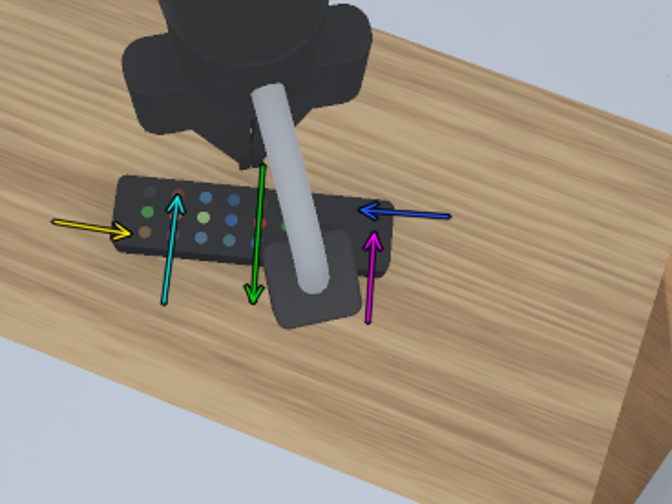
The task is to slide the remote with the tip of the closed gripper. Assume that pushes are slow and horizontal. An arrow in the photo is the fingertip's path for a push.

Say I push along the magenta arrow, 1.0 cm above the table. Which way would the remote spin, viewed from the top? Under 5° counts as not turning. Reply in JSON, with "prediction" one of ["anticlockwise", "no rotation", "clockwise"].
{"prediction": "anticlockwise"}
